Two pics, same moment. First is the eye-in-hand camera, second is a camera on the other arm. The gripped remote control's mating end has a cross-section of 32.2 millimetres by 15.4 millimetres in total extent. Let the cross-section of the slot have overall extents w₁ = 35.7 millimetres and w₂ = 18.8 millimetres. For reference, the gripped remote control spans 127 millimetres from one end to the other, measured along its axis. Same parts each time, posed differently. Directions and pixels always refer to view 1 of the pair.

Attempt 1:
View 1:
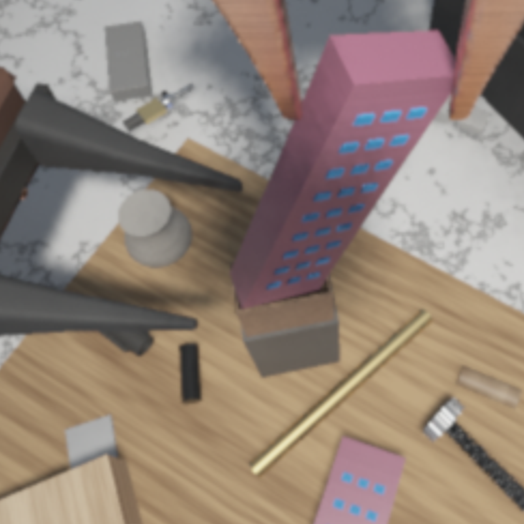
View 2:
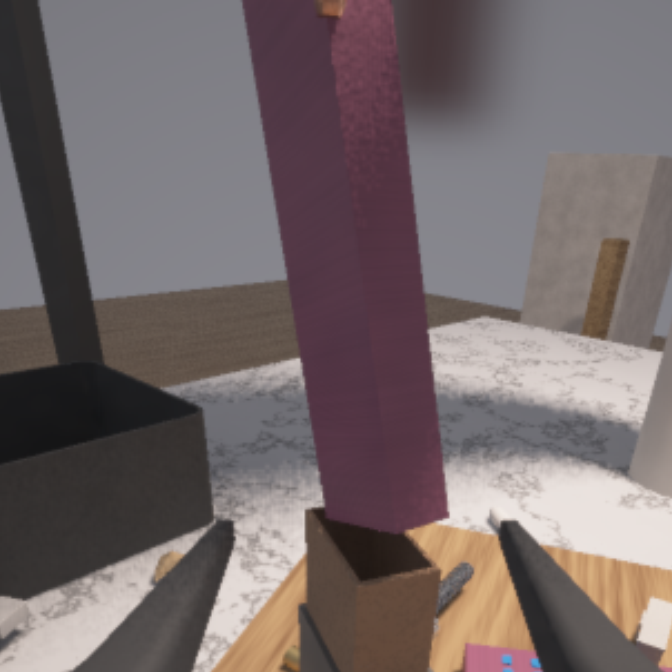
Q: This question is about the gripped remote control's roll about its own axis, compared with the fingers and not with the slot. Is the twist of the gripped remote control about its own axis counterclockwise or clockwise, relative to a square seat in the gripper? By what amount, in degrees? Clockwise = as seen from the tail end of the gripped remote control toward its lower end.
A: 25.0° counterclockwise
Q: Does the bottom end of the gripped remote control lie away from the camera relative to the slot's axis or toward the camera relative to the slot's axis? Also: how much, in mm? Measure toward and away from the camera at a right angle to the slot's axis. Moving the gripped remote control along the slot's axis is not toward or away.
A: 2.9 mm toward
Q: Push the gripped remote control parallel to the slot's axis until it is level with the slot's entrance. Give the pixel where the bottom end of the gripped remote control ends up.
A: (276, 286)

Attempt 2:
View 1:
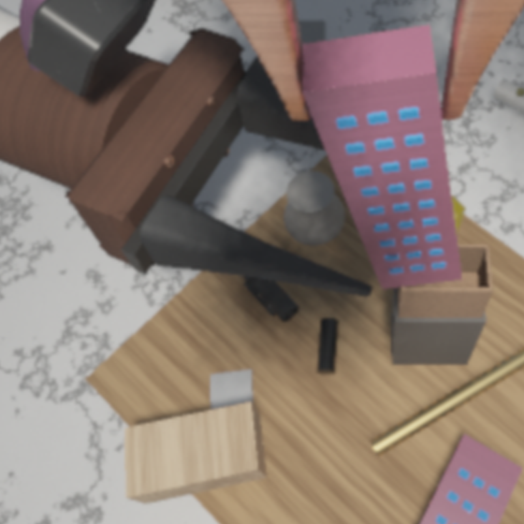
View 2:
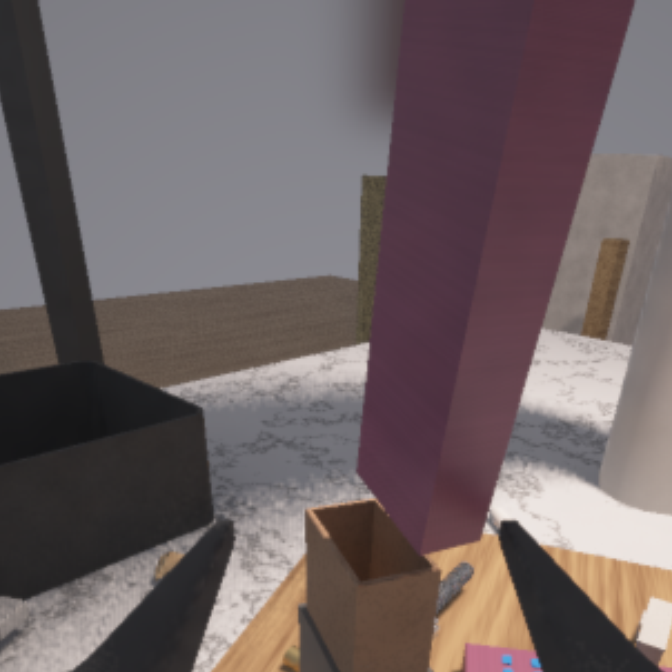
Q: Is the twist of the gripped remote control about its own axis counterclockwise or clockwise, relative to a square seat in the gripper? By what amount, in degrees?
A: 3.2° counterclockwise
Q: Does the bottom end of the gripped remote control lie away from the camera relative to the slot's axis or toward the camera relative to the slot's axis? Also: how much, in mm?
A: 8.4 mm toward
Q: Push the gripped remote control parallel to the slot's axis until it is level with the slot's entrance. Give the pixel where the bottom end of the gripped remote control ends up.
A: (418, 280)

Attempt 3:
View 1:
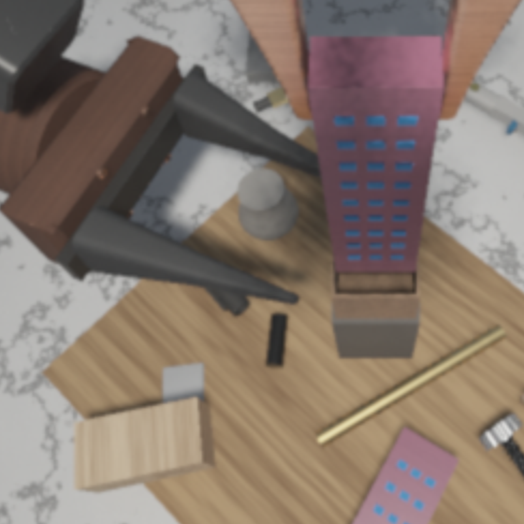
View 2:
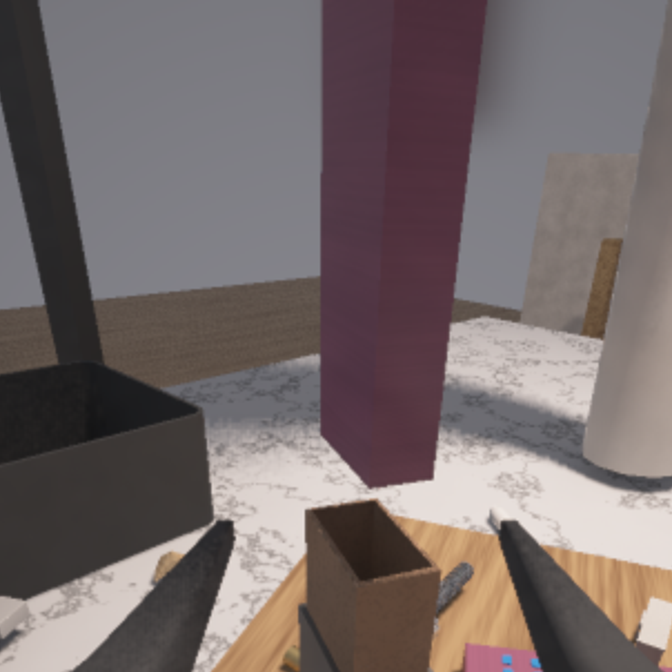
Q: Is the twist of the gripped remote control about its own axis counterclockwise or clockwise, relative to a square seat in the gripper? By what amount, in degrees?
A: 0.0°
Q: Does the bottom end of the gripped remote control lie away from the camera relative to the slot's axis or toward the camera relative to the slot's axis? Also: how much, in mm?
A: 0.0 mm
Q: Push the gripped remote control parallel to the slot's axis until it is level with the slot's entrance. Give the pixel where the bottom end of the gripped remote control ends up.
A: (375, 273)

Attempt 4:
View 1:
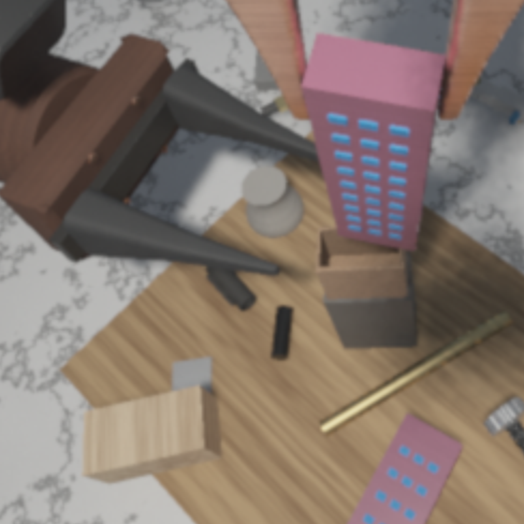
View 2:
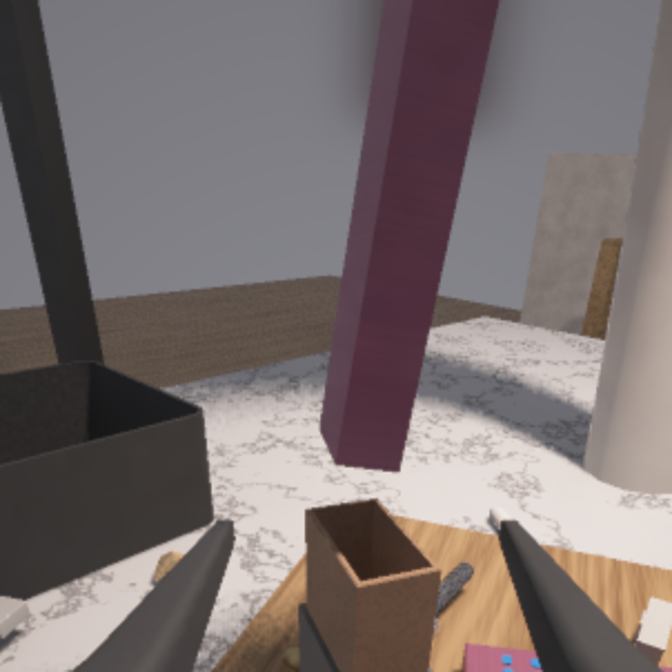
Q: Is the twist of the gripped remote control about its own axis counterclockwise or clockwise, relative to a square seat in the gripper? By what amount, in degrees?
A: 12.2° clockwise
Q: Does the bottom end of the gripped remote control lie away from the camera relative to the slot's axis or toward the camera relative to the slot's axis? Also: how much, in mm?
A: 2.4 mm toward
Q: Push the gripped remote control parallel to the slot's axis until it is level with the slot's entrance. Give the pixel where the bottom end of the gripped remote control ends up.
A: (383, 246)

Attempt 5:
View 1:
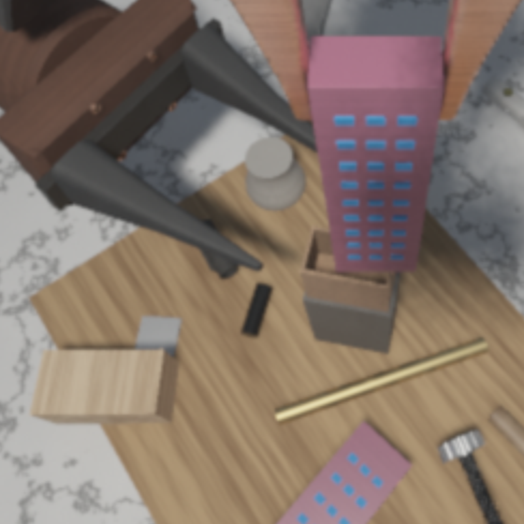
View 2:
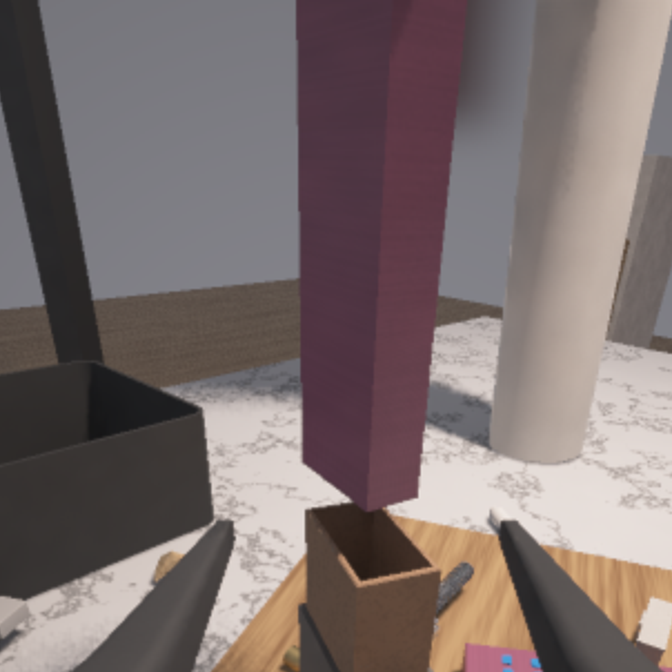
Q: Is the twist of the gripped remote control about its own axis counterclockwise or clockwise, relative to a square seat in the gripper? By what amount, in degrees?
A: 0.0°
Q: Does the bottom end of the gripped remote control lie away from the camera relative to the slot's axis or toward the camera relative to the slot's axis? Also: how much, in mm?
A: 3.9 mm toward
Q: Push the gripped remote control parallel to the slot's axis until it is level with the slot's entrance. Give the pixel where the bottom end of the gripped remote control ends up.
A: (375, 263)
